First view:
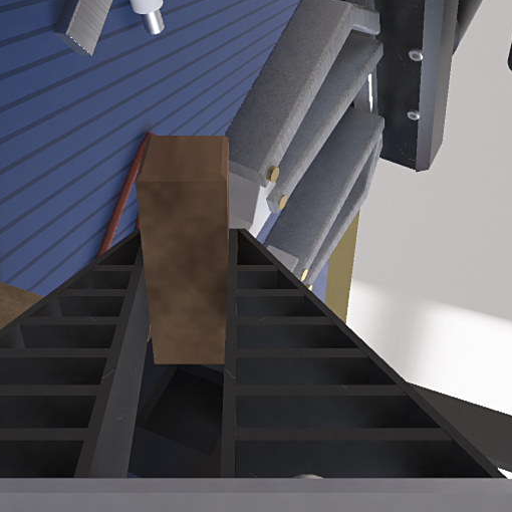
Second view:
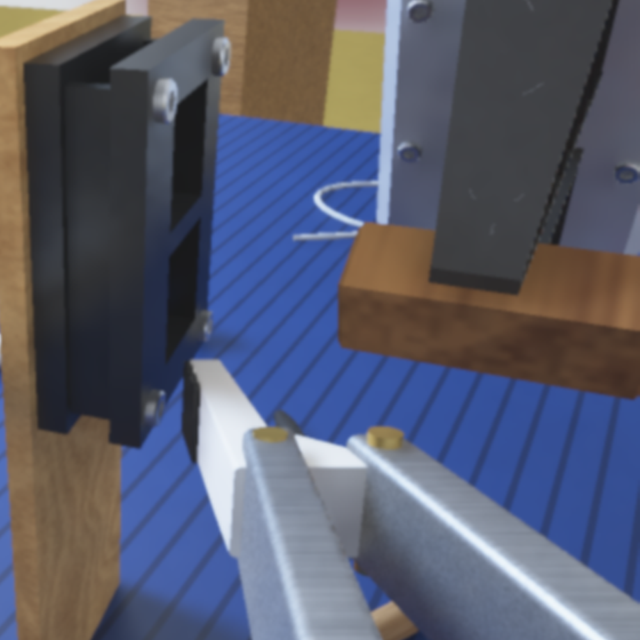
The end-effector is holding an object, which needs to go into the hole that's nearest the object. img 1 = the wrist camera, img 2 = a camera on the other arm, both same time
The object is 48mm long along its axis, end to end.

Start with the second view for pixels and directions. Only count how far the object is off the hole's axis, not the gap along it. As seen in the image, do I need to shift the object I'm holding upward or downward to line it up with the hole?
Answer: downward
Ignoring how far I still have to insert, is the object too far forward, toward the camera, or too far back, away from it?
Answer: It's too far forward.
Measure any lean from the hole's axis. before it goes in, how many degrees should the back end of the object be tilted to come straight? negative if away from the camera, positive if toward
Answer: -5°
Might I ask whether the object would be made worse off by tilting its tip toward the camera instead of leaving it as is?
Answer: No
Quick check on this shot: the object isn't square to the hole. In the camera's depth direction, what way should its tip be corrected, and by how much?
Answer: Toward the camera, 5°
